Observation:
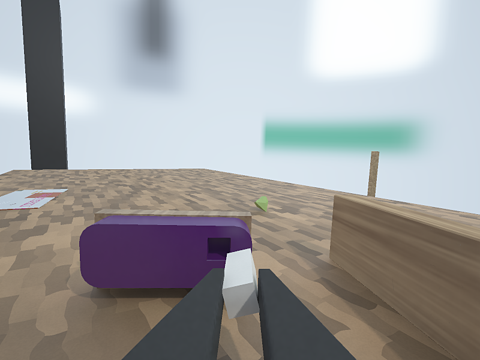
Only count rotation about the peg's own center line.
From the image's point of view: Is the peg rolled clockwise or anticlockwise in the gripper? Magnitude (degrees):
14° anticlockwise
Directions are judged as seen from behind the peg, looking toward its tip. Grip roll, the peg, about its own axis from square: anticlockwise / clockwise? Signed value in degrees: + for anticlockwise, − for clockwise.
14
